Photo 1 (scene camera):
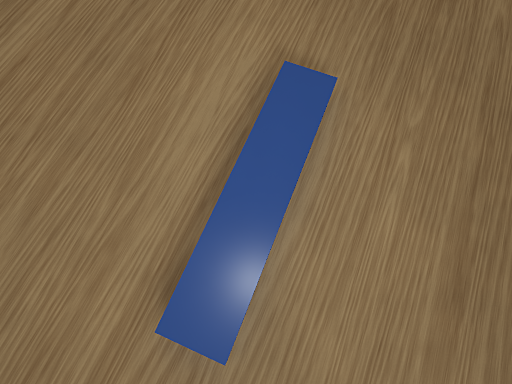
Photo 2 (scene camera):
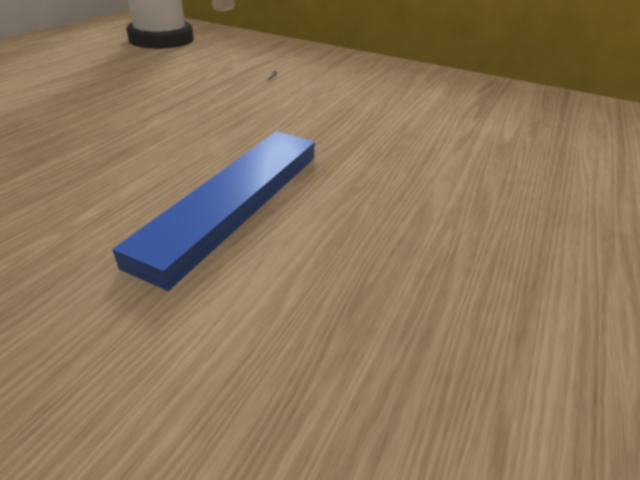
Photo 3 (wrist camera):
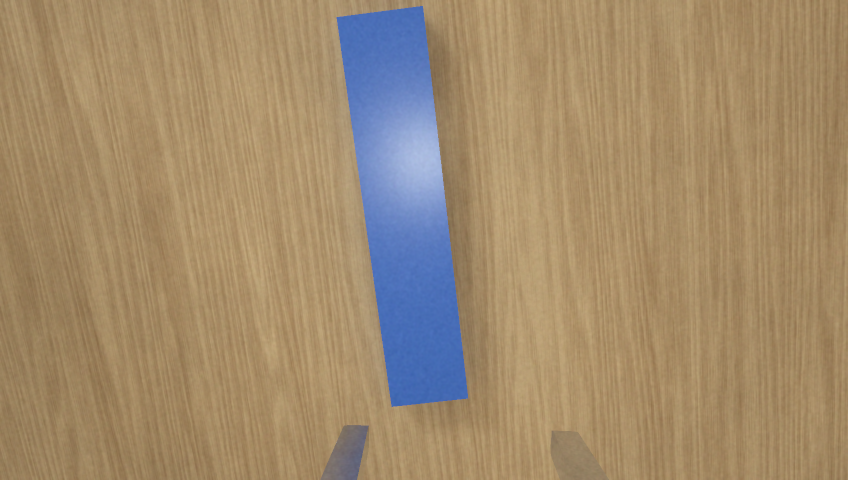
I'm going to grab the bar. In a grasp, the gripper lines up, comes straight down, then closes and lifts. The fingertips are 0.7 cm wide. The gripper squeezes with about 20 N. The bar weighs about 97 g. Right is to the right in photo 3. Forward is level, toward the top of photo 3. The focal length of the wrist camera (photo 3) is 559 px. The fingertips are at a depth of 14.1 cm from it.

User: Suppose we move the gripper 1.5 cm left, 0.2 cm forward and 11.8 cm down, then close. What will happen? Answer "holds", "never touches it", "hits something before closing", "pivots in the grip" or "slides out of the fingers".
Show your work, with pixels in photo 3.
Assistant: Open fingertips: [362, 298] and [462, 301]
Their height above the table: 2.1 cm
Way in: clear.
Between the pads: nothing. They close 0.5 cm short of it.
Answer: never touches it
